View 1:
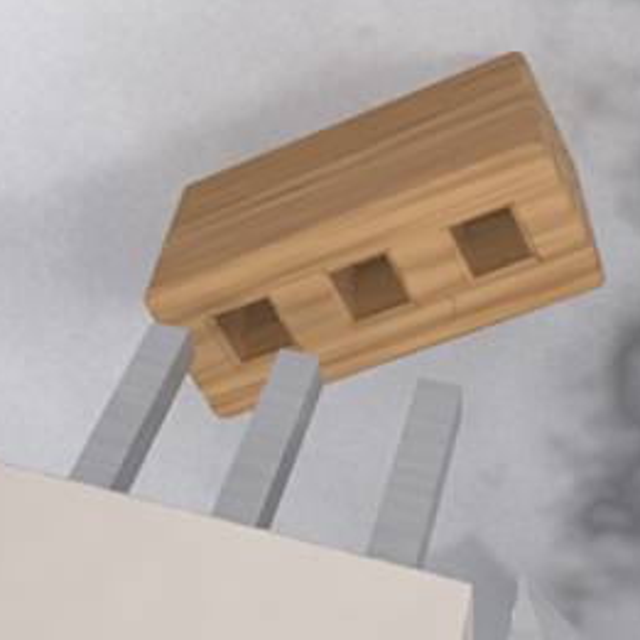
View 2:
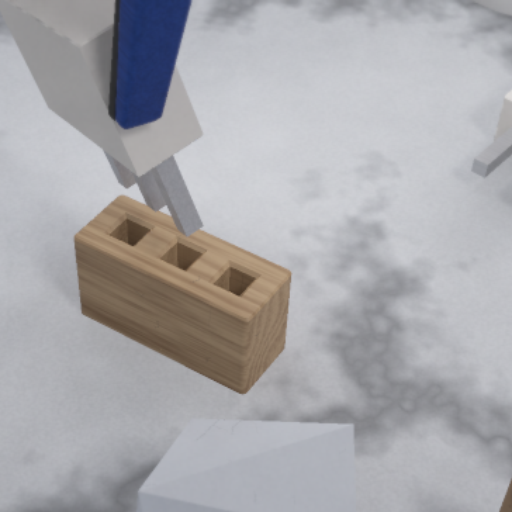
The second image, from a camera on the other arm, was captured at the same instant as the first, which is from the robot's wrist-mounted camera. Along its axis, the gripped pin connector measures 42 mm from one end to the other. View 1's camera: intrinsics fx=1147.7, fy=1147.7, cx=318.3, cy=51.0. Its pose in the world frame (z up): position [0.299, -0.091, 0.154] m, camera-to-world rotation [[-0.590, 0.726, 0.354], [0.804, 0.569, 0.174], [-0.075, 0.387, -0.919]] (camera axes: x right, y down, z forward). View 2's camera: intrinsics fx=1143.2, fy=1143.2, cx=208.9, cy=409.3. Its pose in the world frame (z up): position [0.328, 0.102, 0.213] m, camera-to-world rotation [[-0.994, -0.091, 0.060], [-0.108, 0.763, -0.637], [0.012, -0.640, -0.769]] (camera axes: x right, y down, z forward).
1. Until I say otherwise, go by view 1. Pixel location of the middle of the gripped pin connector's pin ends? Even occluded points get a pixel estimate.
(302, 366)

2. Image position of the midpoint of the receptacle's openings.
(369, 292)

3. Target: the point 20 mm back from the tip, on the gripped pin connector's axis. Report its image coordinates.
(214, 587)

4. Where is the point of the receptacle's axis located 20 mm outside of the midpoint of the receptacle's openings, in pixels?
(359, 446)

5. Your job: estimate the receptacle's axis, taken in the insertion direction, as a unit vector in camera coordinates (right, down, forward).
[0.08, -0.39, 0.92]

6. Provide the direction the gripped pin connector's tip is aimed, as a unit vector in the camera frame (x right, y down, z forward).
[0.31, -0.59, 0.75]

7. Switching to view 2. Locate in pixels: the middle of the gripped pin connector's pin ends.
(159, 203)

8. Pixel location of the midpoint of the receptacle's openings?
(181, 253)

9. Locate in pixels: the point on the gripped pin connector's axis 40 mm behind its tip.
(70, 8)

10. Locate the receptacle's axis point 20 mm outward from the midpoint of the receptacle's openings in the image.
(180, 168)

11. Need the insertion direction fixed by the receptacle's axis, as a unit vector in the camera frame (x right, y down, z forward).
[-0.01, 0.64, 0.77]

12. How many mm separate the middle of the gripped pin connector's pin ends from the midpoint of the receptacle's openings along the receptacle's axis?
8.9 mm

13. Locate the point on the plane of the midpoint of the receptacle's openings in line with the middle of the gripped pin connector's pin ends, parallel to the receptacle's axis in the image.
(160, 239)

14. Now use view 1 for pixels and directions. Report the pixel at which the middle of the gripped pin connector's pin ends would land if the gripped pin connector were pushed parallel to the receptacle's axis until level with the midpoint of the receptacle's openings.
(310, 304)

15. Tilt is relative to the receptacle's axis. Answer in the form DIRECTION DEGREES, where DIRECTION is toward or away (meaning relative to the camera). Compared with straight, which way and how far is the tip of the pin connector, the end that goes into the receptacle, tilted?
toward 16

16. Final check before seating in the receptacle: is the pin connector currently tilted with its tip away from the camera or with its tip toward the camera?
It is tilted with its tip 16° toward the camera.

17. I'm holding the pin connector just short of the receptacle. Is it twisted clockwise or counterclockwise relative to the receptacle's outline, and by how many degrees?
Clockwise, 24 degrees.

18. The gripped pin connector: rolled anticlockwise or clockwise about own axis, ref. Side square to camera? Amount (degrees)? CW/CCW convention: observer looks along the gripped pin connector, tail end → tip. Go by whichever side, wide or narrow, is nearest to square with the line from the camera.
Anticlockwise, 19°

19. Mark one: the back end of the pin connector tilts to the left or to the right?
left

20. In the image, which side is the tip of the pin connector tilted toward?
Right

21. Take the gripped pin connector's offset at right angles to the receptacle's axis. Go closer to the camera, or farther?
Closer.

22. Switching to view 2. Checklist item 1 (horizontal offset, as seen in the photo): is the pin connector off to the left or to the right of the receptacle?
Left

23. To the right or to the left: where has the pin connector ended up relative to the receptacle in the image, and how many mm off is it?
To the left, 3.9 mm

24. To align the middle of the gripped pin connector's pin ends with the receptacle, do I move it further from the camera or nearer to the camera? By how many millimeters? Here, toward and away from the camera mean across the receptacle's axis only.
Nearer, 3.9 mm

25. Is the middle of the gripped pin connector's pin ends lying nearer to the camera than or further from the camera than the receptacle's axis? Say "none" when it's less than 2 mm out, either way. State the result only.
Further

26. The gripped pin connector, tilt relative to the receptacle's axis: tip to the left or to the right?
Right

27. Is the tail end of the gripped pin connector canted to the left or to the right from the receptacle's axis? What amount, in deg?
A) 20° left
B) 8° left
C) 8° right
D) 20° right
A
